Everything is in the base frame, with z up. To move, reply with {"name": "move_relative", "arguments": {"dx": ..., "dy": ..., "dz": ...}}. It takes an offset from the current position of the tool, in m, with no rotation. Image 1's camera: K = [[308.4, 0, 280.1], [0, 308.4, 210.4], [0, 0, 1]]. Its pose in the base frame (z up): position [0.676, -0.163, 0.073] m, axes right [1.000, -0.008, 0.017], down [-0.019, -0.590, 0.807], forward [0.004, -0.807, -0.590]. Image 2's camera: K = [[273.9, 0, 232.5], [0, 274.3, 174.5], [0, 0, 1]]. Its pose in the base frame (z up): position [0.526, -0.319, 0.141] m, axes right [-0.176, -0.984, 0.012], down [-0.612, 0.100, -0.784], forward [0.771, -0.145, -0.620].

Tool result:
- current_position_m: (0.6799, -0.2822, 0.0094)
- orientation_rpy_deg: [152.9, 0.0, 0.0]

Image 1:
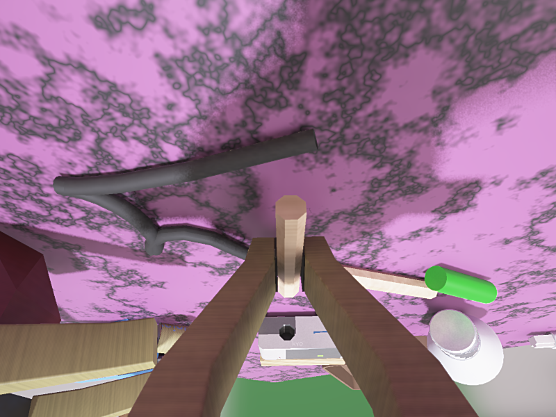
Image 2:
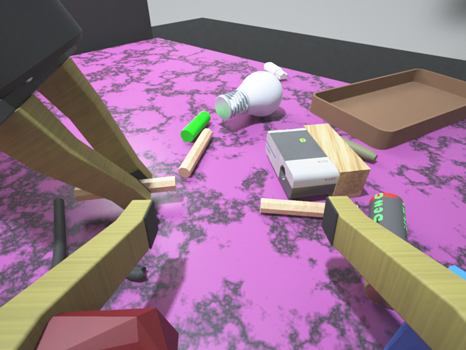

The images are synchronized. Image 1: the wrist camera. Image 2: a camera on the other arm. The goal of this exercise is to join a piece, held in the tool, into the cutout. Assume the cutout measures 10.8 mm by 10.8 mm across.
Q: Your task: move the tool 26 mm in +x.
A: {"name": "move_relative", "arguments": {"dx": 0.0260, "dy": 0.0000, "dz": 0.0000}}
